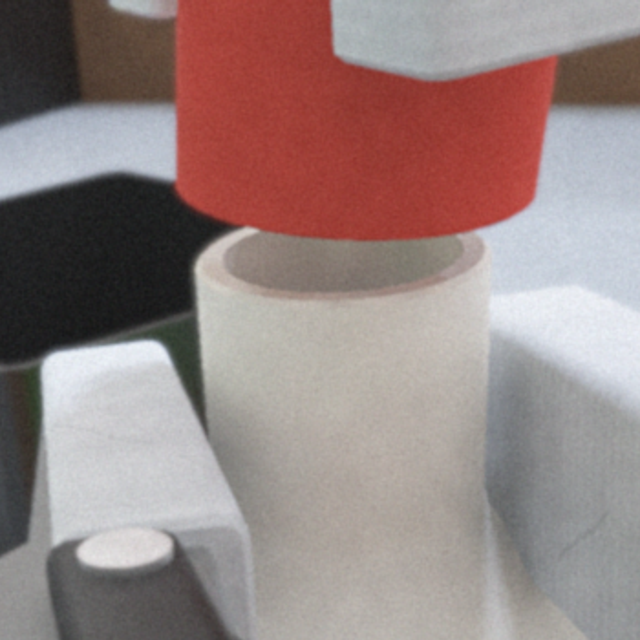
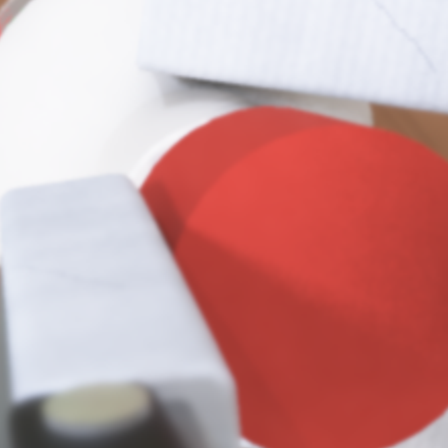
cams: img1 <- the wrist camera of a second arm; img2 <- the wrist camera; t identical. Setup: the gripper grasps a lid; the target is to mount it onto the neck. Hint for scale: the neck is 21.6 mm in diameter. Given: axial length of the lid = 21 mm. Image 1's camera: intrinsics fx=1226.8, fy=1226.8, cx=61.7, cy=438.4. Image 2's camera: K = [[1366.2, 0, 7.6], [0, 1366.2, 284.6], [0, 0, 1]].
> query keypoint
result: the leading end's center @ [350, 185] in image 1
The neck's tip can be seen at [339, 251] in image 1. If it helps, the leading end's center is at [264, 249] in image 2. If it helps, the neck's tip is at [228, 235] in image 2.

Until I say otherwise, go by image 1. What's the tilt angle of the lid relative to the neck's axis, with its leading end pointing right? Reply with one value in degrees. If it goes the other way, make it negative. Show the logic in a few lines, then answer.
Leading end at [350, 185]
10 mm back along its center line: [361, 40]
If it were straight, that would be at [348, 41]
The difference has a component of 13.8 px right
At about 15.21 px/mm, that's 13.8 / 15.21 = 0.9 mm
Its rear end leans asin(0.9 / 10) = 5° that way, so its leading end points left
=> -5

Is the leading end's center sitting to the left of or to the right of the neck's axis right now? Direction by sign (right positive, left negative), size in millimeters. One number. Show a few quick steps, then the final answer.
Leading end at [350, 185], neck at [339, 251]
Gap along the axis ≈ 5.5 mm
Pushed straight on, it lands at [351, 259]
Its miss has a component of 11.8 px right
Scale that way ≈ 13.84 px/mm
Offset = 11.8 / 13.84 = 0.9 mm
=> 0.9

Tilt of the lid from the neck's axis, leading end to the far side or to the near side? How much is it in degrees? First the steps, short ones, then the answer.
If it were straight, the lid would be seen about 74° from end-on
It's seen about 74° from end-on
Its rear end leans 74 - 74 = 0°
=> 0°

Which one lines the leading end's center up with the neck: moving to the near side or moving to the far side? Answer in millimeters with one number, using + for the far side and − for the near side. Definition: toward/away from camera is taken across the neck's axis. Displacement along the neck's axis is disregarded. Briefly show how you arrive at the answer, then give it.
Image 1: leading end at [350, 185], neck at [339, 251]
Image 2: leading end at [264, 249], neck at [228, 235]
Let g be the gap along the axis, d the offset away from image 1's camera, and s the offset to the right in image 1
s ≈ 0.9 mm
In image 1 it looks 4.6 mm out along the axis: 0.95 g + 0.32 d = 4.6
In image 2 it looks 2.8 mm out along the axis: 0.3 g - 0.82 d - 0.49 s = 2.8
Solving: g = 5.5 mm, d = -1.9 mm
=> 1.9
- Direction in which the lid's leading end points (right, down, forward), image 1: [0.03, 0.88, 0.47]
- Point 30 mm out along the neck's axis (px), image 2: [305, 337]
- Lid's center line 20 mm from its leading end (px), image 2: [333, 295]
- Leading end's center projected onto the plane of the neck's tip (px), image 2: [251, 234]
